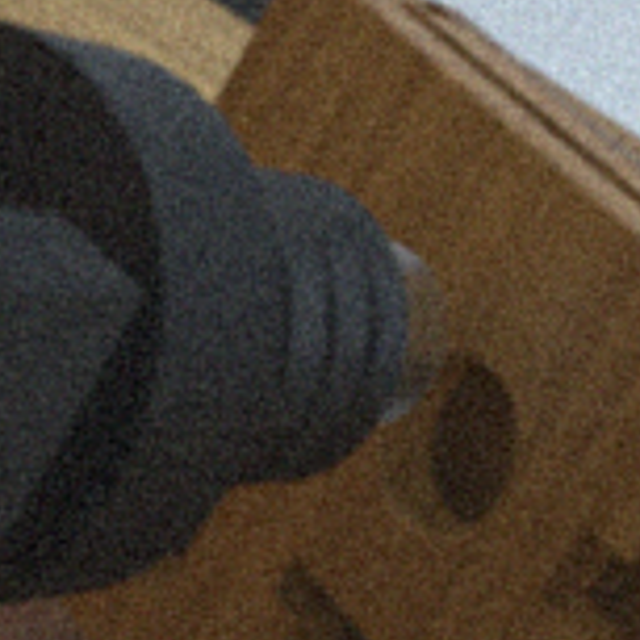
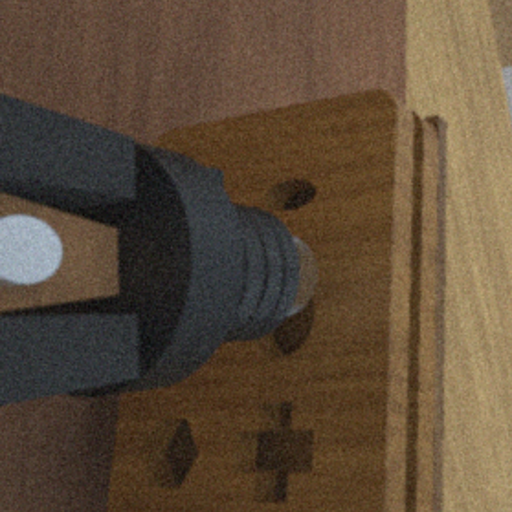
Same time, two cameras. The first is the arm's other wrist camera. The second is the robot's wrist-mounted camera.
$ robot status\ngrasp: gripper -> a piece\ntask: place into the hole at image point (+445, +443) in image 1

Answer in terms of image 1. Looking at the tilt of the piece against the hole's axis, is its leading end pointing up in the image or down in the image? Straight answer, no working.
up
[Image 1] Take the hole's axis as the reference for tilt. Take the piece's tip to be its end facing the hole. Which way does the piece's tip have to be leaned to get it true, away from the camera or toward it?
Toward
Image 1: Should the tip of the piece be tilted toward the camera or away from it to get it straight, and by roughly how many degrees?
Toward the camera, 7°
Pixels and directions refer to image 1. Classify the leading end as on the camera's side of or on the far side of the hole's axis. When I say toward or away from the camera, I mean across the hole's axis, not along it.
far side
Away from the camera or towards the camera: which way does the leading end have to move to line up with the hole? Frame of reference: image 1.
towards
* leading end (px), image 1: [375, 331]
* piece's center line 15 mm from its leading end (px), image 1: [244, 325]
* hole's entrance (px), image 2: [281, 318]
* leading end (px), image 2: [285, 275]
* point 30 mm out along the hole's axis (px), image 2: [158, 299]
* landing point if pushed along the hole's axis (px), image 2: [308, 281]
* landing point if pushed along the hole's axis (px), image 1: [434, 339]
